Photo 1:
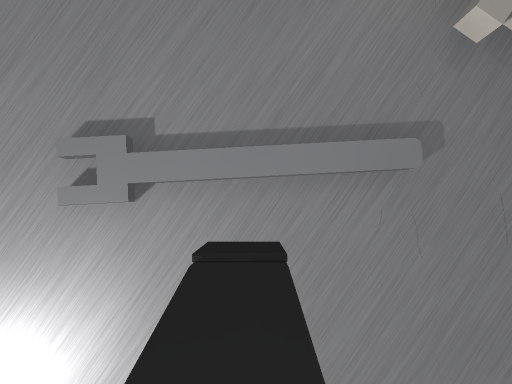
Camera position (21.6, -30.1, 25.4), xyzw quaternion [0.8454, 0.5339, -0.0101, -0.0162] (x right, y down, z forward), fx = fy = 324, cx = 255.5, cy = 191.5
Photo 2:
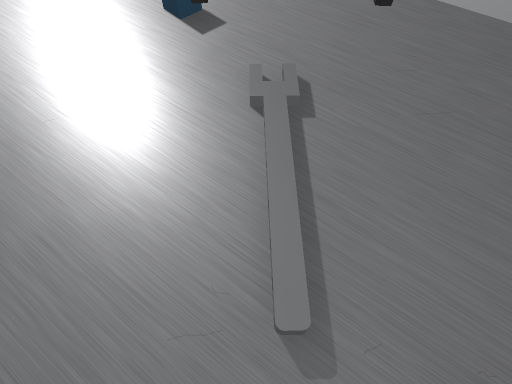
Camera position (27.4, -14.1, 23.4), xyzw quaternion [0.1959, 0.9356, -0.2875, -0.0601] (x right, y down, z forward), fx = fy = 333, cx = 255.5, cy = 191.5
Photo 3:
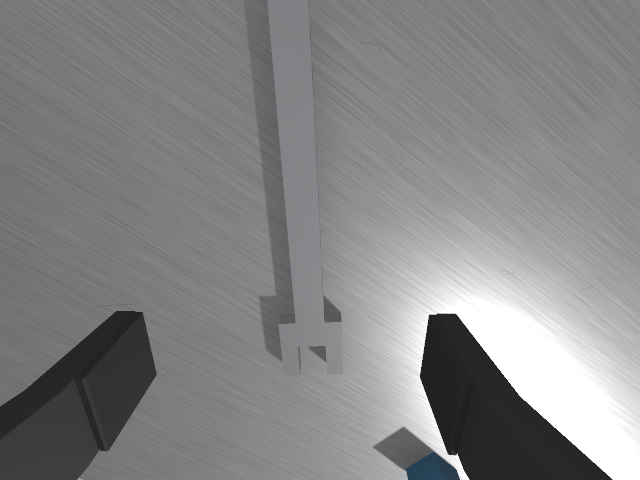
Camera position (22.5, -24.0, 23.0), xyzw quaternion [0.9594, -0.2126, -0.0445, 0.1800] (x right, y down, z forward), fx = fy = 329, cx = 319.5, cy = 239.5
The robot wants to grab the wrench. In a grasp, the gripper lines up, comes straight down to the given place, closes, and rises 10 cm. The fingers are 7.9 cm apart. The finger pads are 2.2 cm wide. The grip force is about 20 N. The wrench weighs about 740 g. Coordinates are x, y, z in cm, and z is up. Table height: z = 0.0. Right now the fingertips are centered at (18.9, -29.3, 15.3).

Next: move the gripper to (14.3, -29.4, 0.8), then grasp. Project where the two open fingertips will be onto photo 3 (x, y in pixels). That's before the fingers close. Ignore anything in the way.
(198, 234) and (306, 235)

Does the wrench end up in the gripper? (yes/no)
no

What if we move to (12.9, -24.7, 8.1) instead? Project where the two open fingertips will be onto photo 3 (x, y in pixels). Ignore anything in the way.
(65, 216) and (230, 217)

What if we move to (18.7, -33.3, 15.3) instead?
(217, 435) and (456, 438)

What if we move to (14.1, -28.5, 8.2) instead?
(132, 273) and (288, 274)

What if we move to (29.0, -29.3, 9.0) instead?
(423, 162) and (613, 163)
